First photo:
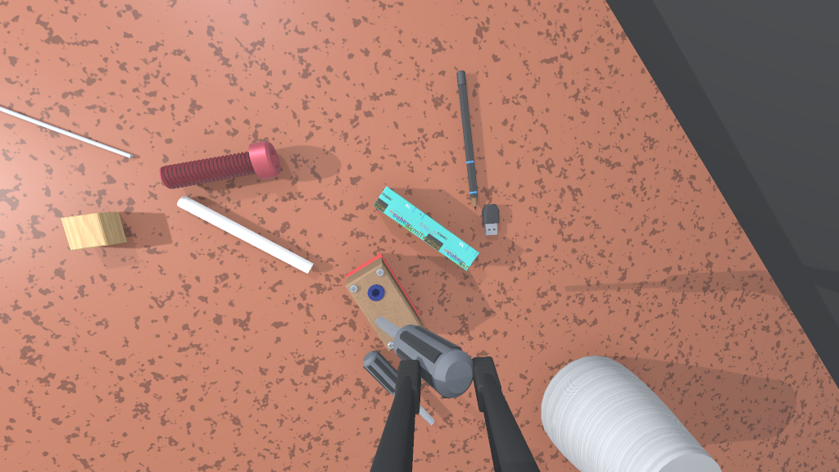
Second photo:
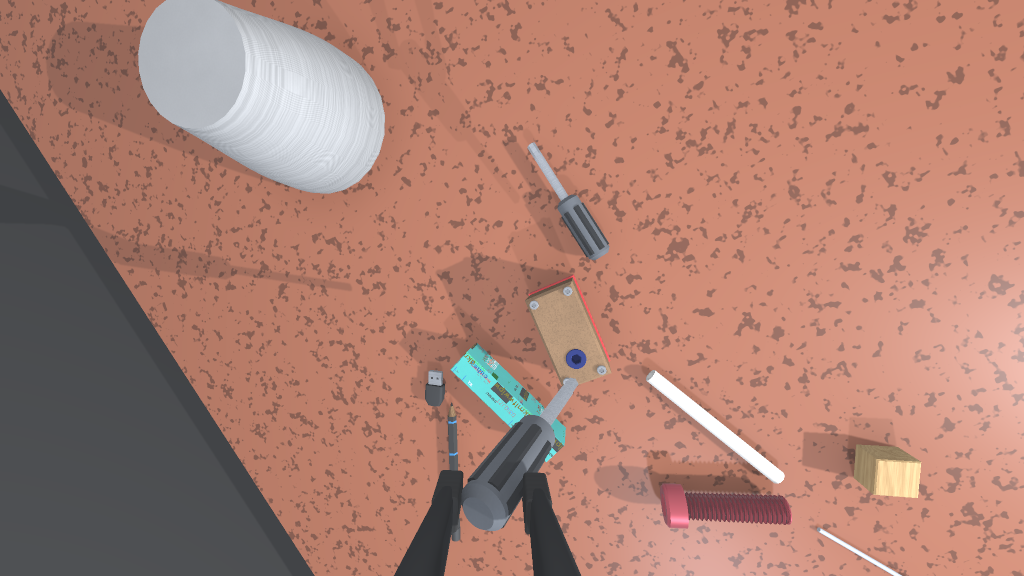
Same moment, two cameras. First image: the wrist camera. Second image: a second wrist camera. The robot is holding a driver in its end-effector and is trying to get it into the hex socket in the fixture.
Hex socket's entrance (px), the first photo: x=376, y=293
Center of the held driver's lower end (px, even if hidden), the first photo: x=379, y=321
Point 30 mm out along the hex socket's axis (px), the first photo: x=376, y=304
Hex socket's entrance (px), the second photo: x=576, y=359
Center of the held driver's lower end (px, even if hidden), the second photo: x=572, y=382
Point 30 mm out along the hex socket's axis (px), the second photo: x=575, y=373
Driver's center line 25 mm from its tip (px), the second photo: x=557, y=403
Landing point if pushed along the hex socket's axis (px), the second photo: x=574, y=355
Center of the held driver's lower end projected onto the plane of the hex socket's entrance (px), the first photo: x=378, y=296
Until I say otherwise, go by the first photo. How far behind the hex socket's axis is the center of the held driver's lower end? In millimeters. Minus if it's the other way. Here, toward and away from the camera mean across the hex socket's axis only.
3.1
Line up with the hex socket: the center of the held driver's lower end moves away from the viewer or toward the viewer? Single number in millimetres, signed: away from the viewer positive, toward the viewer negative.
-3.1
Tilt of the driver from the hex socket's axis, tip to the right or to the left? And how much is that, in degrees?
16 degrees left
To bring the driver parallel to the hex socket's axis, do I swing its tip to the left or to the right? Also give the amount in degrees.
16 degrees right
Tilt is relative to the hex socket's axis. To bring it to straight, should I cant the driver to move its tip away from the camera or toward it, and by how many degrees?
Tip toward the camera, 8°
